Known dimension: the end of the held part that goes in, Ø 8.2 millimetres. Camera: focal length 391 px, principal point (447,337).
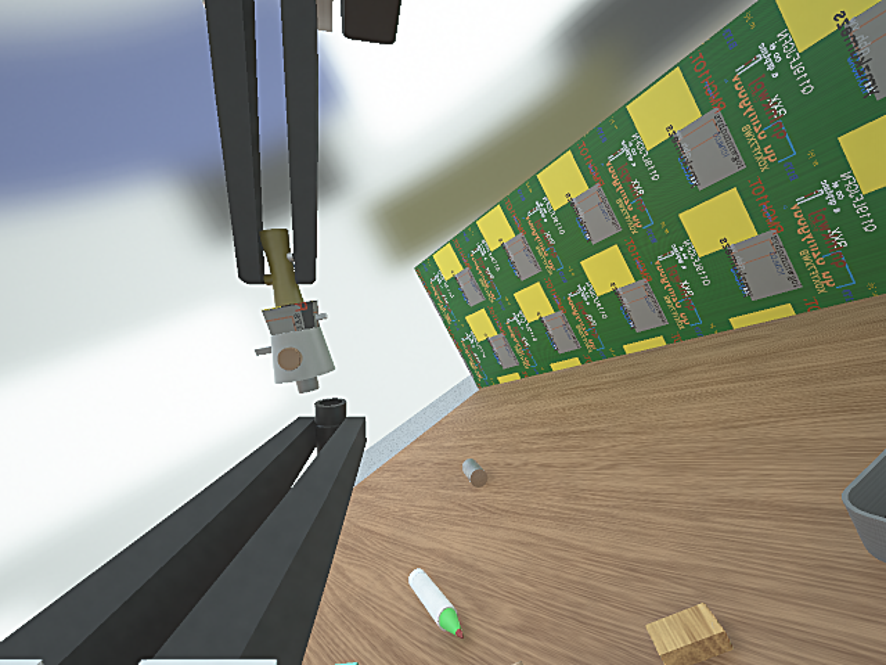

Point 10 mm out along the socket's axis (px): (329,376)
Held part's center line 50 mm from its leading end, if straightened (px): (302,261)
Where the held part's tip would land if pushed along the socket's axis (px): (309,398)
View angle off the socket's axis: 74°
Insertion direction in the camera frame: [0.00, 0.99, 0.13]
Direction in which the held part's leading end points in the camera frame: [0.18, 0.98, 0.11]
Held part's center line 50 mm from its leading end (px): (280,263)
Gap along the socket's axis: 0.3 cm
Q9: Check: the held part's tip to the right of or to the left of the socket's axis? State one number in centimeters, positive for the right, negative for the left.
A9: -0.8
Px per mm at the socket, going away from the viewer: 0.7
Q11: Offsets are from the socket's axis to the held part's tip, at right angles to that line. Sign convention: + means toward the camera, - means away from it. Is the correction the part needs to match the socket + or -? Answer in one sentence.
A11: The correction is +.
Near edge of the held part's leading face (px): (308,392)
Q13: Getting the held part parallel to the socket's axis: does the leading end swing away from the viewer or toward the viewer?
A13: Away
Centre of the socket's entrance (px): (330,402)
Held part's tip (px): (309,390)
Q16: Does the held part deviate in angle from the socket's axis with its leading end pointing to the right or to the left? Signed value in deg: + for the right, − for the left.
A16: 9
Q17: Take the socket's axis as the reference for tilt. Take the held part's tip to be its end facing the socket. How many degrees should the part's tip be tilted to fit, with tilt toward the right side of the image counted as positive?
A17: -9°
